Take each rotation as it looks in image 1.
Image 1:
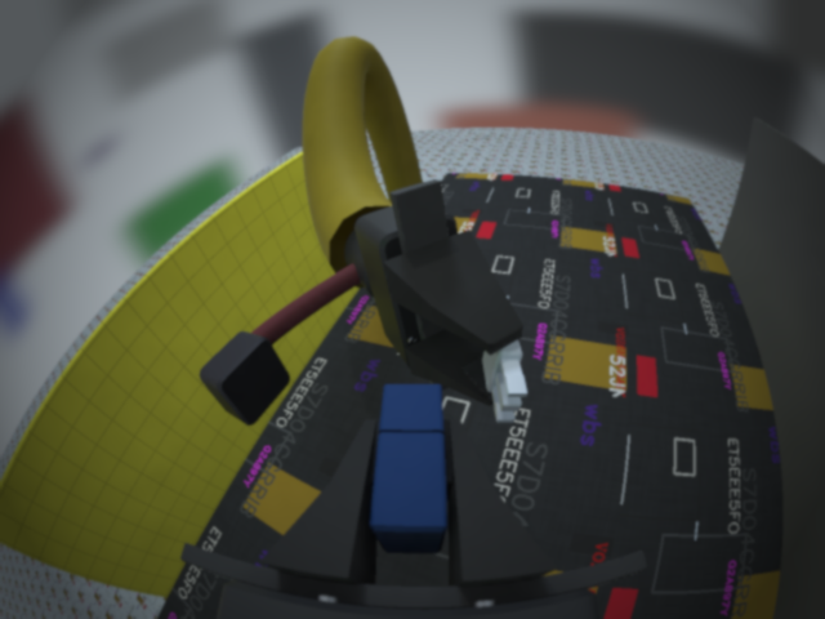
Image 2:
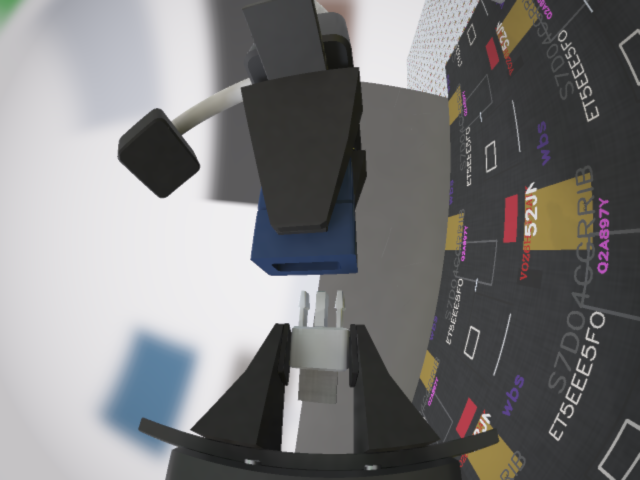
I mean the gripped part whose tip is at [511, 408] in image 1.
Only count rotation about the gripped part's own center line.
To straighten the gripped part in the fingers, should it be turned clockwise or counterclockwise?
counterclockwise

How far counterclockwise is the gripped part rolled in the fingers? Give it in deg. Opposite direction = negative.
-11.6
